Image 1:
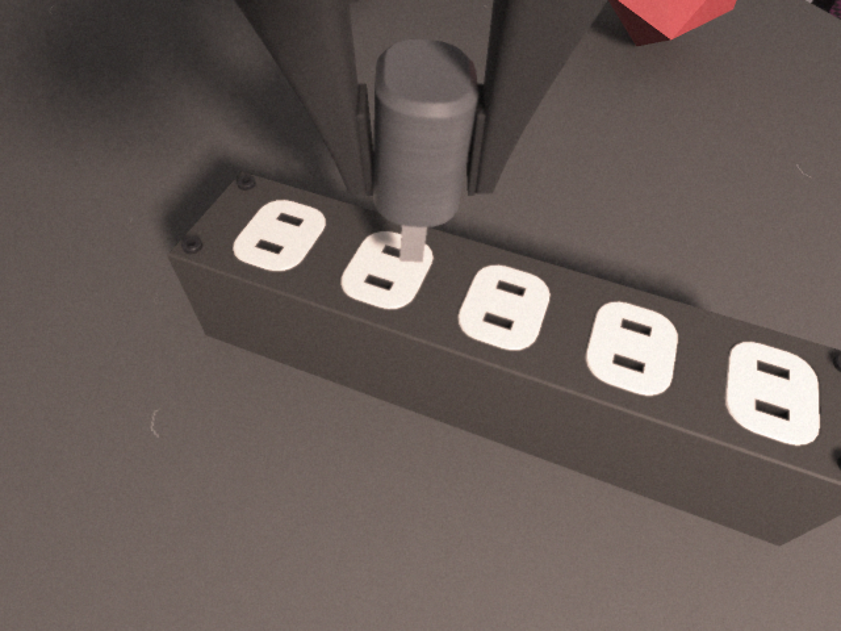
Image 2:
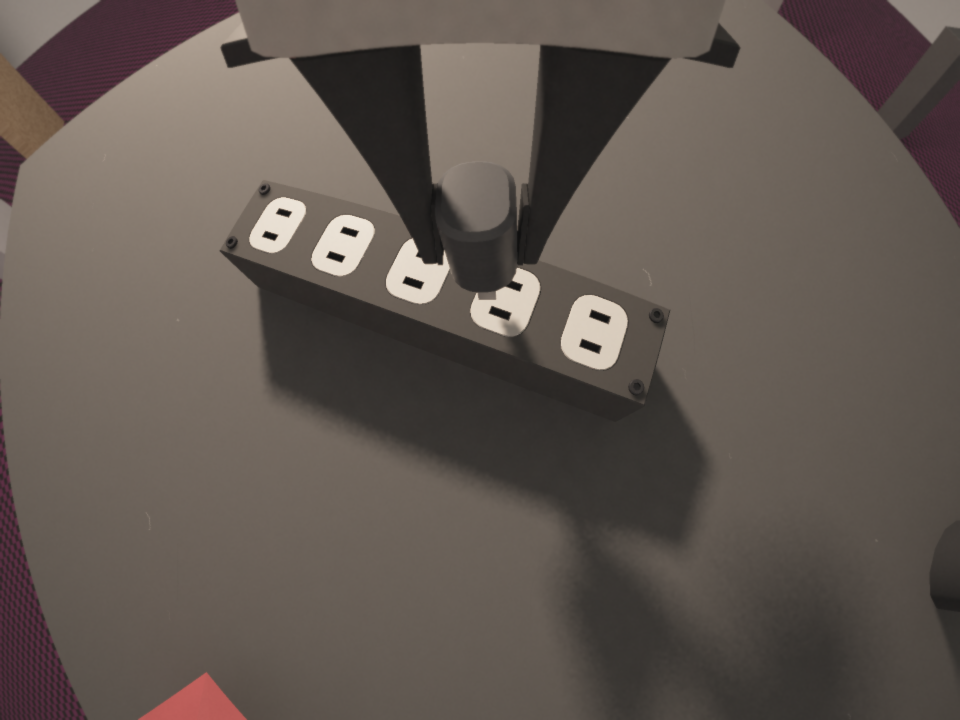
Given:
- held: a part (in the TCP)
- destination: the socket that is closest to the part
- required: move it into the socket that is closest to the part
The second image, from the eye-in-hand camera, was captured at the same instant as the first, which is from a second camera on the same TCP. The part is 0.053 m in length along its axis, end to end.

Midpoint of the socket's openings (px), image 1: (387, 267)
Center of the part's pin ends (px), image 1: (411, 243)
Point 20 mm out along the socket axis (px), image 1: (386, 218)
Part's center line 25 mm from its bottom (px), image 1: (417, 173)
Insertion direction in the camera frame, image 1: [-0.03, 0.59, 0.80]
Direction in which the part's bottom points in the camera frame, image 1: [-0.08, 0.58, 0.81]
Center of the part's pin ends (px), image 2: (487, 282)
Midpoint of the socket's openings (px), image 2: (505, 298)
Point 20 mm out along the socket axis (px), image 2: (507, 276)
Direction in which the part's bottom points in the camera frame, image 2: [0.08, 0.28, 0.96]
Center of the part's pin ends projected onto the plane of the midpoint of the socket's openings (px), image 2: (487, 295)
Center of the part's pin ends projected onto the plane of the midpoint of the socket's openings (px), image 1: (410, 271)
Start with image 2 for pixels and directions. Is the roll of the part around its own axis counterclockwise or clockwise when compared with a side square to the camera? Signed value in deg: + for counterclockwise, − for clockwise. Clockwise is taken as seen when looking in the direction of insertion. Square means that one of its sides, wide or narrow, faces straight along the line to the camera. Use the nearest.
-7
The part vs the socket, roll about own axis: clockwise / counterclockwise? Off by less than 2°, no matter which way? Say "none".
Counterclockwise
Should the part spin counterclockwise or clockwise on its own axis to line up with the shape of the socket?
Clockwise
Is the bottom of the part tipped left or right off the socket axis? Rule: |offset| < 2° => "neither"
Right
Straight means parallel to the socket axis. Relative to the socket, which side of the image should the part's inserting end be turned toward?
Left
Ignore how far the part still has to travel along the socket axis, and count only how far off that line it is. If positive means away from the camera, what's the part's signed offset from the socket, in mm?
+1.2 mm
